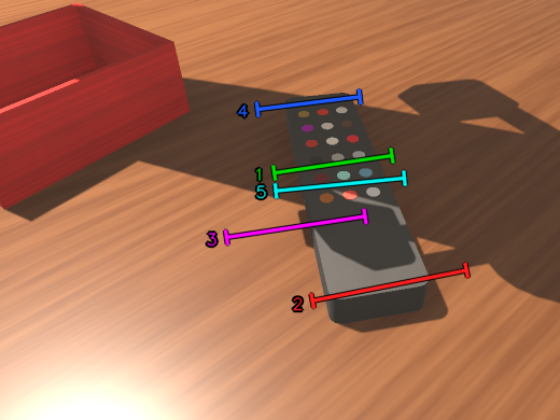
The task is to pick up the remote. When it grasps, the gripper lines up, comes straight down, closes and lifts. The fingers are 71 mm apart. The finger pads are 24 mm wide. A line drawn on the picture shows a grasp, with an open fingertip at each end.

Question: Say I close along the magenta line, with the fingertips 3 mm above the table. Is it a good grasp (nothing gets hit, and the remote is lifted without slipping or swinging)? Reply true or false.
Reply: false
